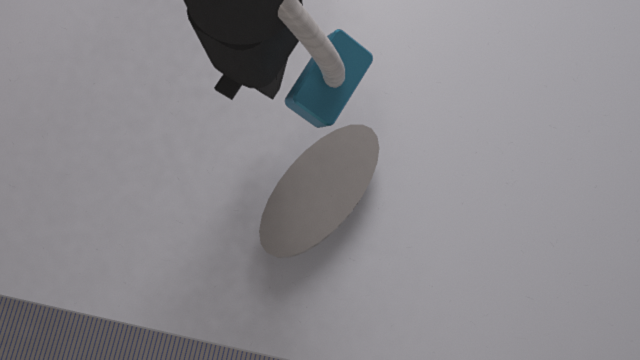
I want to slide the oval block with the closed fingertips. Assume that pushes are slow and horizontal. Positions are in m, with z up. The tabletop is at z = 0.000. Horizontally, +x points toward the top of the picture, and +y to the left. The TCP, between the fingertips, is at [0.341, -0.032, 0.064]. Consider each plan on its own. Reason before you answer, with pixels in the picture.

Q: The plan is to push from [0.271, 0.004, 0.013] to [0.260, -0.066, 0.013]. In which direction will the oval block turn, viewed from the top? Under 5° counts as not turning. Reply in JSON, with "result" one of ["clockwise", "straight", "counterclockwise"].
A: Center of mass: [320, 191]
Path: [238, 178] to [309, 189]
Looking along the push, its line passes 0.002 m left of the center of mass.
That leaves almost no lever to turn it.
Answer: {"result": "straight"}

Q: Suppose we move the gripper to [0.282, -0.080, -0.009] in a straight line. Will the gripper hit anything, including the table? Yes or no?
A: Path of the gripper's tip: [271, 92] to [324, 171]
Height above the table: 0.064 m to -0.009 m
After 0.064 m, a finger hits the oval block at [305, 150].
Answer: Yes
